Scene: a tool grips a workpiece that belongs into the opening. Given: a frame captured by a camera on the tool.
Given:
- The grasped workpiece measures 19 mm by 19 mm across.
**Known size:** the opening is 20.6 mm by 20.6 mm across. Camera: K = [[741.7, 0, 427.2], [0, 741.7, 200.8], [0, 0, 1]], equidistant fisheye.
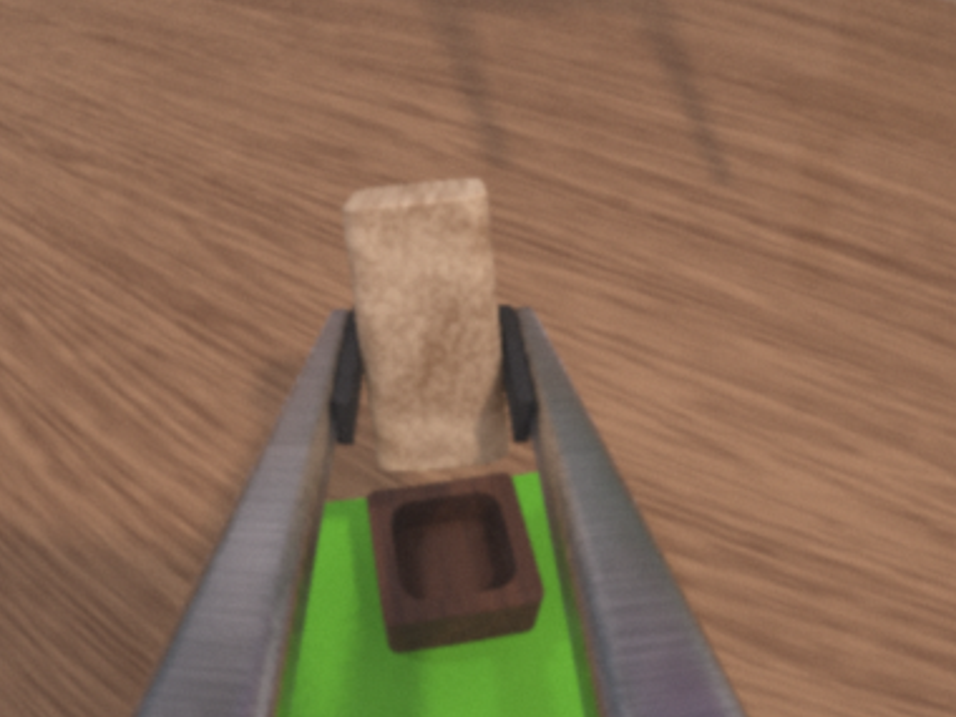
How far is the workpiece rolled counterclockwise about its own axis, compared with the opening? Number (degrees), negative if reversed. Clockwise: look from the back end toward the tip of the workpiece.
-9

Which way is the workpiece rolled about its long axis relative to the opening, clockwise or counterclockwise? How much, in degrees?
9° clockwise

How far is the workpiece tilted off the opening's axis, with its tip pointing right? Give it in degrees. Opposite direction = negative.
6

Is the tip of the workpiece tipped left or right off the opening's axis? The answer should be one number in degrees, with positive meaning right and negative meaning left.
6

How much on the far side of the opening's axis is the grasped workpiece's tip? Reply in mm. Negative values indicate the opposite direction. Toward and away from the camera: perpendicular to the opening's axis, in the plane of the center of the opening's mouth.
3.2

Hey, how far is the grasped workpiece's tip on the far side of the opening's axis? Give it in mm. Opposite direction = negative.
3.2

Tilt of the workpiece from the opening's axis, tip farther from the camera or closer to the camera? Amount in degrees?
27° closer

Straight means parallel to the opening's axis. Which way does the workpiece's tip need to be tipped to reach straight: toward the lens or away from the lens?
Away from the lens, by 27°.
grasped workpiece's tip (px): (443, 439)
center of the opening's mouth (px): (452, 544)
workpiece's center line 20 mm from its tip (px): (429, 314)
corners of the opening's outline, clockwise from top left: (387, 504), (496, 488), (521, 584), (402, 603)
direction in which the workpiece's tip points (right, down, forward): [0.11, 0.98, 0.15]
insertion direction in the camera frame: [0.02, 0.81, 0.59]
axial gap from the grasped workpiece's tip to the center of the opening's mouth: 28.7 mm
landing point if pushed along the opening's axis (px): (443, 528)
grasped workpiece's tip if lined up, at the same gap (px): (454, 456)
